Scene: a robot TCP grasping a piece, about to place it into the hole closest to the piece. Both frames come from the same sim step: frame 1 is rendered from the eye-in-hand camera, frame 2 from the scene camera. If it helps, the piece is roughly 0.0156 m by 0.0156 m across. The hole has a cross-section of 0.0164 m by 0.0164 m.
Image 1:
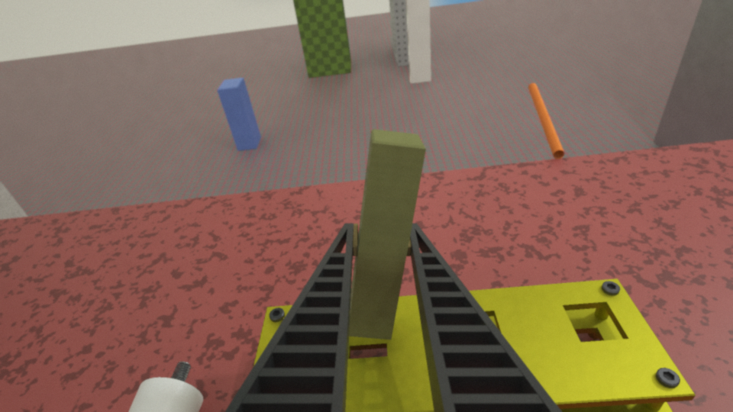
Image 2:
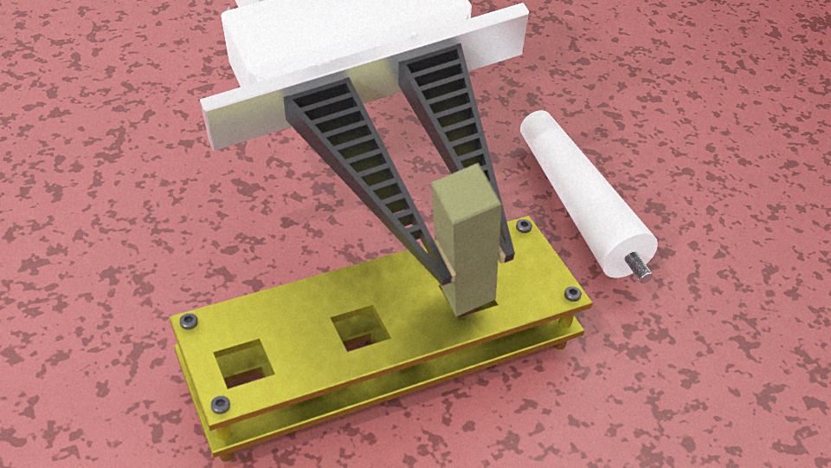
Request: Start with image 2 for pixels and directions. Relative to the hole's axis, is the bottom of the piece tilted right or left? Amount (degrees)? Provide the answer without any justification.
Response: right, 4°

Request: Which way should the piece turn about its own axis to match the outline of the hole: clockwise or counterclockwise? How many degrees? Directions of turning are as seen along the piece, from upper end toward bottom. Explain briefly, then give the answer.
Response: Across its bottom, its midline runs from (448, 298) to (484, 282)
Matched to the hole, that would run from (448, 298) to (484, 282)
So it's rolled about 0°
=> 0°

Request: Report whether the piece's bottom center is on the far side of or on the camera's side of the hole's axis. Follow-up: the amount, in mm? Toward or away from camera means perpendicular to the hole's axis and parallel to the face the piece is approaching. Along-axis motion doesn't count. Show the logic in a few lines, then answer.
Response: Image 2: bottom at (466, 290), hole at (468, 295)
Image 1: bottom at (368, 324), hole at (364, 338)
Let g be the gap along the axis, d the offset away from image 2's camera, and s the offset to the right in image 2
s ≈ -0.8 mm
In image 2 it looks 1.6 mm out along the axis: 0.67 g + 0.75 d = 1.6
In image 1 it looks 4.5 mm out along the axis: 0.58 g - 0.6 d + 0.54 s = 4.5
Solving: g = 5.6 mm, d = -2.8 mm
=> camera's side, 2.8 mm

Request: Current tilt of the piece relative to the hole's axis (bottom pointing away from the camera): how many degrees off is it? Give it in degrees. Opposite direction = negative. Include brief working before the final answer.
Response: Bottom at (466, 290)
50 mm back along its center line: (466, 225)
If it were straight, that would be at (482, 187)
The difference has a component of 34.5 px towards the camera
At about 2.17 px/mm, that's 34.5 / 2.17 = 15.9 mm
Its upper end leans asin(15.9 / 50) = 19° that way, so its bottom points away from the camera
=> 19
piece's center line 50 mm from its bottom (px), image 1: (387, 201)
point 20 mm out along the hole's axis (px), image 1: (358, 303)
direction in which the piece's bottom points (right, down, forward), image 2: [0.05, 0.45, 0.89]
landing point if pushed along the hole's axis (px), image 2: (464, 300)
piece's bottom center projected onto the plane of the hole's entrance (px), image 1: (370, 333)

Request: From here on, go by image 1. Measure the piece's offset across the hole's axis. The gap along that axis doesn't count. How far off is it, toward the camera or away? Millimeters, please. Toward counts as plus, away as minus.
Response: -1.5 mm

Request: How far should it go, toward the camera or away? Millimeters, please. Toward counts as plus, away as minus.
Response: +1.5 mm

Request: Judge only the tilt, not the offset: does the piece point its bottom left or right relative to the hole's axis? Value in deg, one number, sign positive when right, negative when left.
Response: -15

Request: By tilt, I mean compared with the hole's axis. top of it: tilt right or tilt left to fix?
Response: left
